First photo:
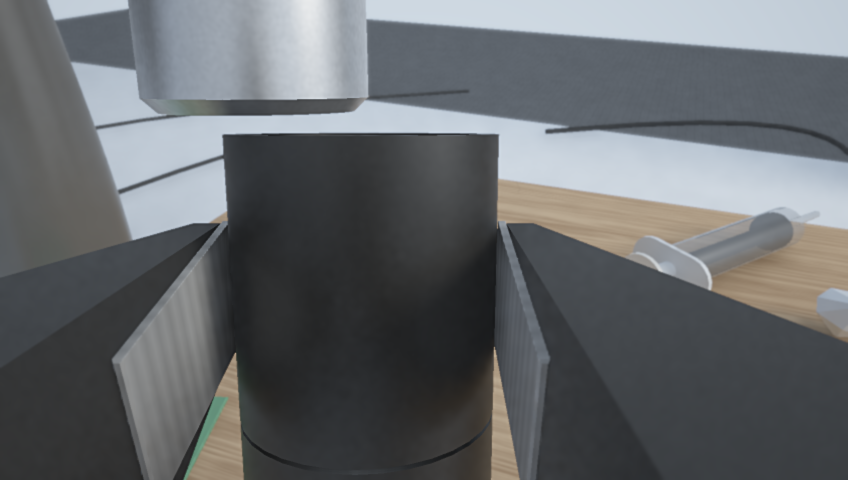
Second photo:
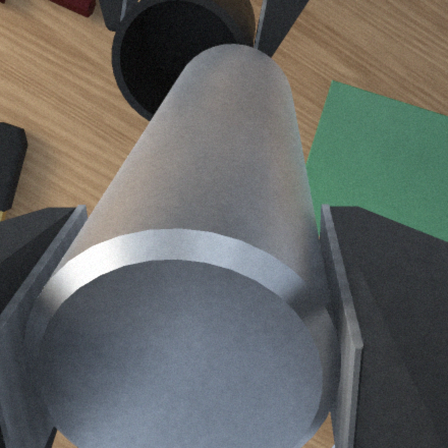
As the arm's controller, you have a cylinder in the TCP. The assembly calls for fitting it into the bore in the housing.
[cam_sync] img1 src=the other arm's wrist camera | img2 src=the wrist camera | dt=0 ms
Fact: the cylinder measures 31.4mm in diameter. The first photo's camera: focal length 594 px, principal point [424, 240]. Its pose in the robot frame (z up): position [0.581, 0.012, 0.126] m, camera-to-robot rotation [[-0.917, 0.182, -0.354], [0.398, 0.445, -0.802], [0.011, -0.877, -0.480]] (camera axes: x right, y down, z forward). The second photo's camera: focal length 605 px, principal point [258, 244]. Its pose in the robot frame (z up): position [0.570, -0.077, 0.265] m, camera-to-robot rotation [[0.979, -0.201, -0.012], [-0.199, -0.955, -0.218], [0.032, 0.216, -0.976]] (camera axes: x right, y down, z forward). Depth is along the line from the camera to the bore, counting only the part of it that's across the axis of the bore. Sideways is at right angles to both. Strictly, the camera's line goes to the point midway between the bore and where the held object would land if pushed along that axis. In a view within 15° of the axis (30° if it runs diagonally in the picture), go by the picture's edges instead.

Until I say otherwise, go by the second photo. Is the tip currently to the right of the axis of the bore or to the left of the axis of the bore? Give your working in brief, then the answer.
Tip at [233, 104], bore at [180, 65]
Gap along the axis ≈ 3.1 mm
Pushed straight in, it lands at [234, 100]
Its miss has a component of 62.6 px right
Scale that way ≈ 3.81 px/mm
Offset = 62.6 / 3.81 = 16.4 mm
Final answer: right
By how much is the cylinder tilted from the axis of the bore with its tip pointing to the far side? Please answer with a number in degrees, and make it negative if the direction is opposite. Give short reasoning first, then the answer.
Tip at [233, 104]
50 mm back along its center line: [221, 166]
If it were straight, that would be at [218, 182]
The difference has a component of 15.7 px to the near side
At about 4.78 px/mm, that's 15.7 / 4.78 = 3.3 mm
Its back end leans asin(3.3 / 50) = 4° that way, so its tip points to the far side
Final answer: 4
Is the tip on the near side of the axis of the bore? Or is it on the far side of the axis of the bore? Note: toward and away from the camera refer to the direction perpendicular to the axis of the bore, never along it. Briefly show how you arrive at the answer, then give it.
The second photo: tip at [233, 104], bore at [180, 65]
The first photo: tip at [260, 111], bore at [363, 133]
Let g be the gap along the axis, d the offset away from the second photo's camera, and s the offset to the right in the second photo
s ≈ 16.4 mm
In the second photo it looks 1.6 mm out along the axis: 0.27 g + 0.95 d - 0.17 s = 1.6
In the first photo it looks 3.2 mm out along the axis: 1.0 g + 0.01 d = 3.2
Solving: g = 3.2 mm, d = 3.7 mm
Final answer: far side
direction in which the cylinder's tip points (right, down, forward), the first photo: [0.00, 0.97, 0.25]
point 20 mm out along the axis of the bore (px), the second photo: [169, 85]
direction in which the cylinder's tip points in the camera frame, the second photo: [0.01, -0.44, 0.90]
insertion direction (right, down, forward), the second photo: [0.02, -0.50, 0.86]
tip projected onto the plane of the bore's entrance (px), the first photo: [261, 133]
